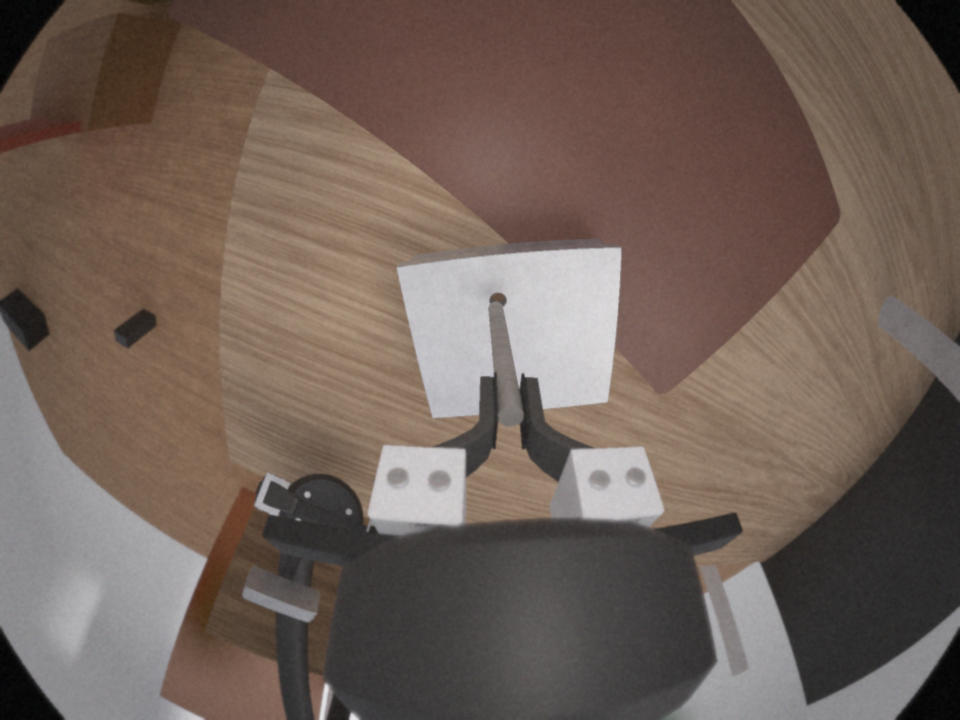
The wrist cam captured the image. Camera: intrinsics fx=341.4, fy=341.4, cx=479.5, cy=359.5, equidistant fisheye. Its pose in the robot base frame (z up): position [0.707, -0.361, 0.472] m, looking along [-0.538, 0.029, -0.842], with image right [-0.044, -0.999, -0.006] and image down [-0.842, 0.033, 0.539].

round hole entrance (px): x=498, y=300
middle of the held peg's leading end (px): x=495, y=308
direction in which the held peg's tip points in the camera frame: [-0.01, -0.50, 0.87]
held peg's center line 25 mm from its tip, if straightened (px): x=497, y=334
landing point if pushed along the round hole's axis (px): x=495, y=301

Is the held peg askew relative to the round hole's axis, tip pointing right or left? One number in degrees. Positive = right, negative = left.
-1

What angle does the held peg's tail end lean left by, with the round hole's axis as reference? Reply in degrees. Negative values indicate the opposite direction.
-1

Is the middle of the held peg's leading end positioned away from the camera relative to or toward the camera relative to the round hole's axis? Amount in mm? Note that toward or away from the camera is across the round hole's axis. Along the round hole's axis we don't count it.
0 mm

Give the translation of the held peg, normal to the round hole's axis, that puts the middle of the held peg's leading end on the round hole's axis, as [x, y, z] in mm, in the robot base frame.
[0.4, -1.4, 0.0]

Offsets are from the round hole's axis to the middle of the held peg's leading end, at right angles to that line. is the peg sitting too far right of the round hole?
no

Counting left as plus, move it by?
-1 mm

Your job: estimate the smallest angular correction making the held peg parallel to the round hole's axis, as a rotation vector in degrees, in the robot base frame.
[-1, -2, 0]

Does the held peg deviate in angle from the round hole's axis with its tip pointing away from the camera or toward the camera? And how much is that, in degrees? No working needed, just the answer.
2° away

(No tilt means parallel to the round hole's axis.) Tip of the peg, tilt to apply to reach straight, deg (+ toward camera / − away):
2°

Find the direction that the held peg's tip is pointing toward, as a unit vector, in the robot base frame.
[-0.04, 0.02, -1.00]
